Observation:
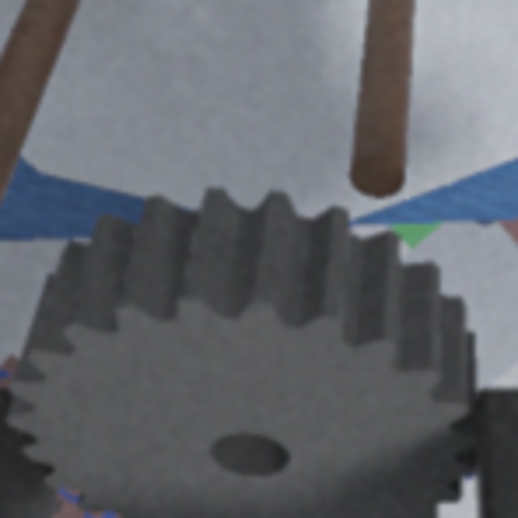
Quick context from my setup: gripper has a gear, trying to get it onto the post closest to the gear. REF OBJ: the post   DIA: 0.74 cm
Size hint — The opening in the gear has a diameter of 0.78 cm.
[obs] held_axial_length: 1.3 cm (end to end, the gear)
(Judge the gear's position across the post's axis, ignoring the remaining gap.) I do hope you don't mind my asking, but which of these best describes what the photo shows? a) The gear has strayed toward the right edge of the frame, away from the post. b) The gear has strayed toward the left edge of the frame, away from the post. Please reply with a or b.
b
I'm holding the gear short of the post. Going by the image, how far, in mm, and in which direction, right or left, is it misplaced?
10.5 mm, left
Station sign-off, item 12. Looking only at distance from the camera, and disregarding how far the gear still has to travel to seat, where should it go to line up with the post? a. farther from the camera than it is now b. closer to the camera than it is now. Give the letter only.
a
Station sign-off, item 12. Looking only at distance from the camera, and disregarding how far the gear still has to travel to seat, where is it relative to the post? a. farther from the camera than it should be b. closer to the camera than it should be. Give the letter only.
b
